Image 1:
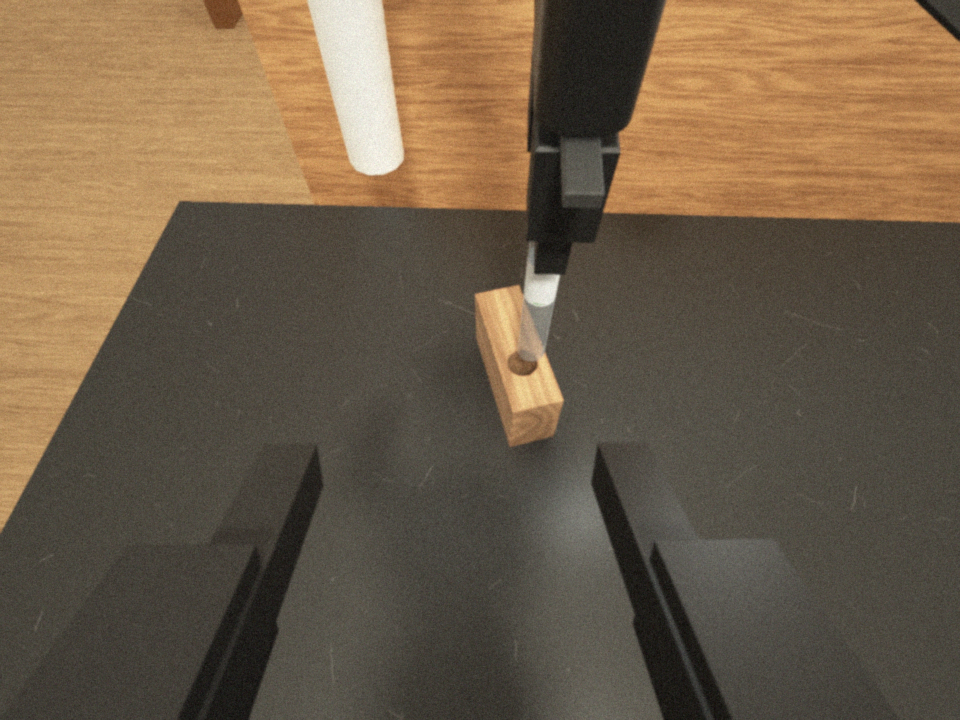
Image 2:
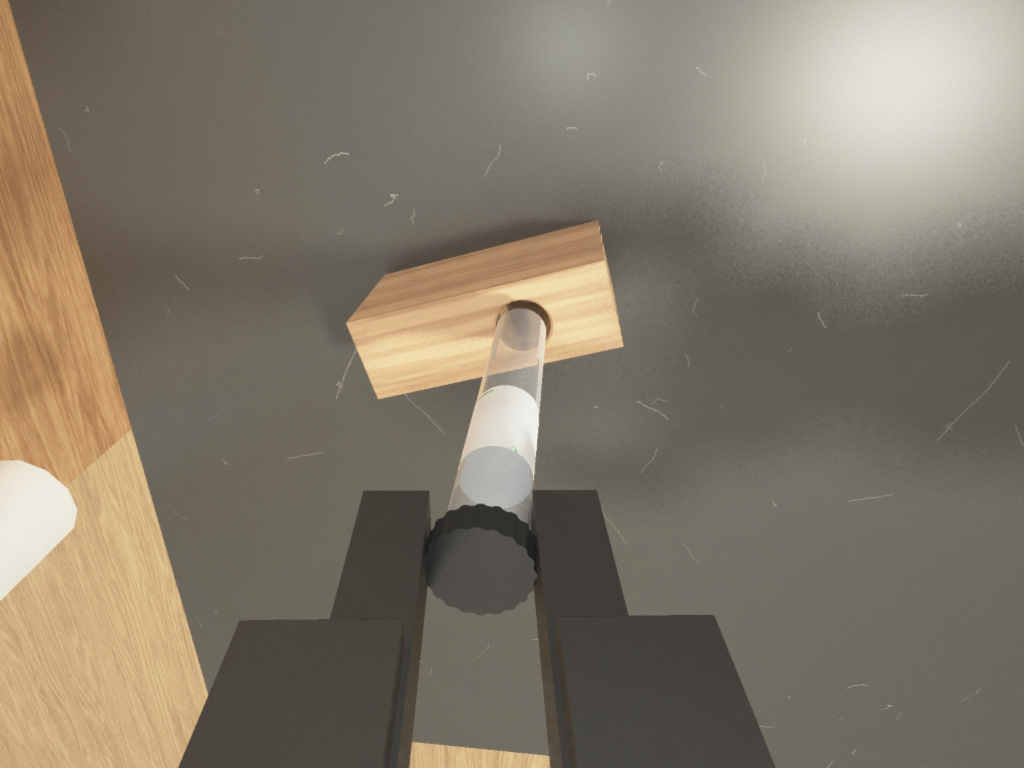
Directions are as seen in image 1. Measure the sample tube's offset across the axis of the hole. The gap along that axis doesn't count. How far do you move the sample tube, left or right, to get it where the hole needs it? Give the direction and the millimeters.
4.5 mm left
